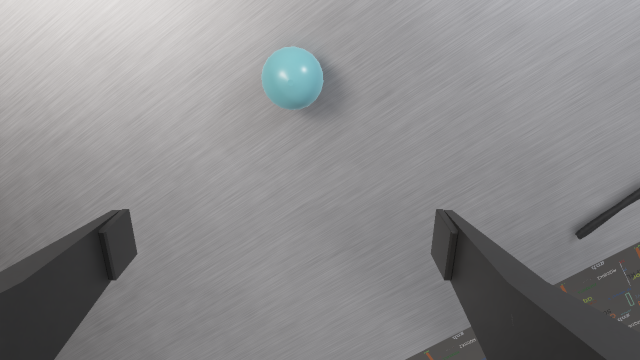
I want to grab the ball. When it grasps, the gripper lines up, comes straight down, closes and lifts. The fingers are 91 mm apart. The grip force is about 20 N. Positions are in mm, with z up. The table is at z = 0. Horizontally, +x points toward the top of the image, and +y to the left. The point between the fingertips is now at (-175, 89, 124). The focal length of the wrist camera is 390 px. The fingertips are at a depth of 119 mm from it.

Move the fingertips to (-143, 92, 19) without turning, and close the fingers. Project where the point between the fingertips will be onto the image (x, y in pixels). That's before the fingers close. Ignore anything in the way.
(292, 83)

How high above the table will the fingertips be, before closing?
19 mm

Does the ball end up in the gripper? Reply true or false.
true
